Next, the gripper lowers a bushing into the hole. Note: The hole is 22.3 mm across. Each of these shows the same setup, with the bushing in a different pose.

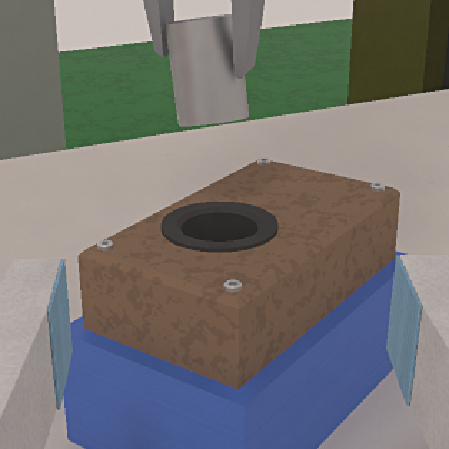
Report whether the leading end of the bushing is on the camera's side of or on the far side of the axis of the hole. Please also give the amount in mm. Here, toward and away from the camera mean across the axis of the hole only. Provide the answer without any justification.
far side, 5.0 mm

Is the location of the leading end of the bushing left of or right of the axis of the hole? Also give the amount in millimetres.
left, 1.4 mm

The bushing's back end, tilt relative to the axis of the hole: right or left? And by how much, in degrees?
left, 7°

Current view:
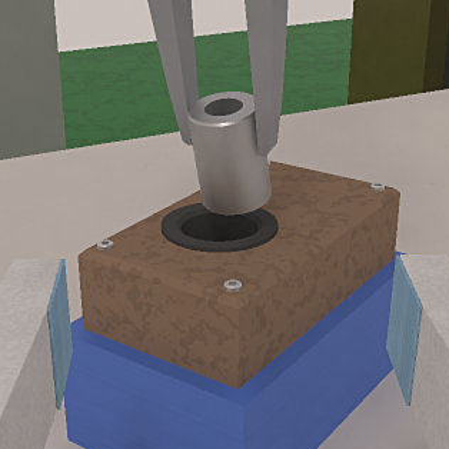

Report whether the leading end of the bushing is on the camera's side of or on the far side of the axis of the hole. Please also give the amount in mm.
far side, 0.3 mm

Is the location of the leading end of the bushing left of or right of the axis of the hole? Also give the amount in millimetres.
right, 4.9 mm

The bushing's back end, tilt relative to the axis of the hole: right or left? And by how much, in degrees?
left, 8°

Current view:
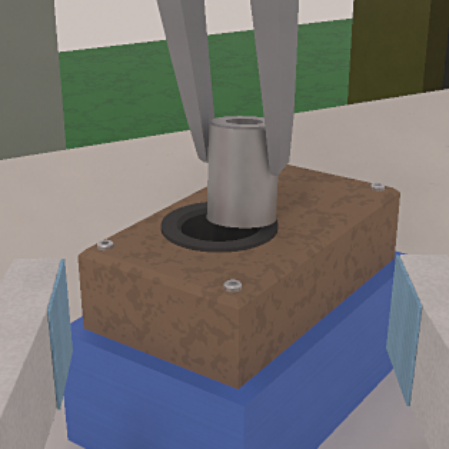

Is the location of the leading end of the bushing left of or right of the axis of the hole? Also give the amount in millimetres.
right, 6.3 mm

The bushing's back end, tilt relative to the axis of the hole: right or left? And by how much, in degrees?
right, 2°

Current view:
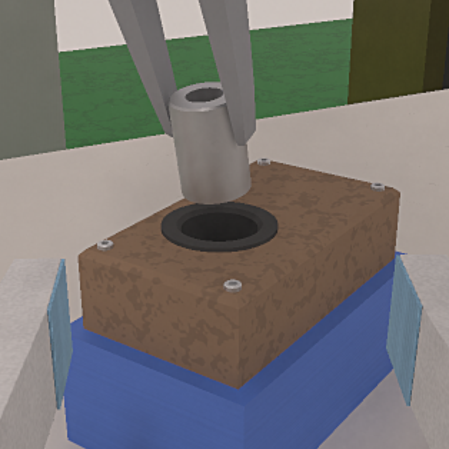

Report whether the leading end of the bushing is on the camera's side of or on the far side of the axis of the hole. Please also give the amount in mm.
far side, 0.6 mm

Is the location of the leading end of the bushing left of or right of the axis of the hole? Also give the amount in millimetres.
left, 0.8 mm

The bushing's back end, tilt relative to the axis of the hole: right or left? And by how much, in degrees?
left, 6°

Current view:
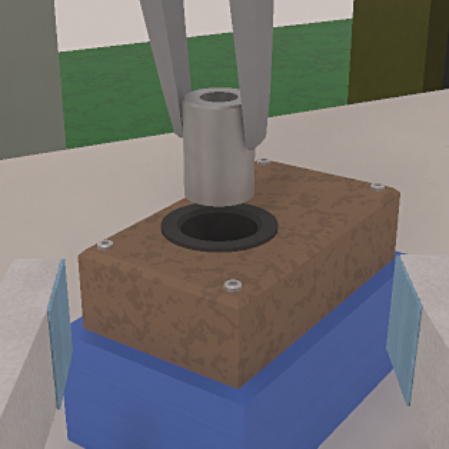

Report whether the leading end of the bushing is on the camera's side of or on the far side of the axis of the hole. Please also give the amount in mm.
0.0 mm

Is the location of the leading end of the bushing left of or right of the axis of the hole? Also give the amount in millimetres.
0.0 mm

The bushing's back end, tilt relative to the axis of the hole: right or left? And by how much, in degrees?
0°

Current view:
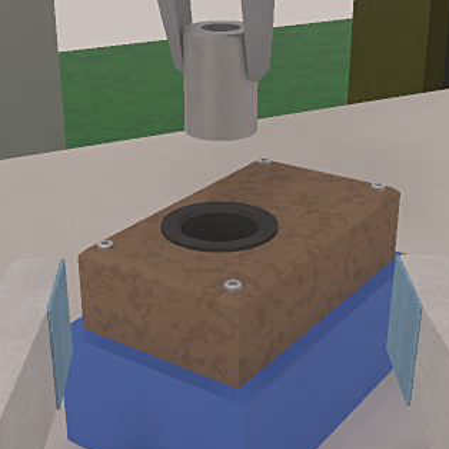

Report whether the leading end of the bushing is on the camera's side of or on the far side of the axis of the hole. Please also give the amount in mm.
far side, 0.7 mm

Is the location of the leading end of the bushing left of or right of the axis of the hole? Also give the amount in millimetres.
right, 0.5 mm

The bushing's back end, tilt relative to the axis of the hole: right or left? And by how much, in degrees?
0°
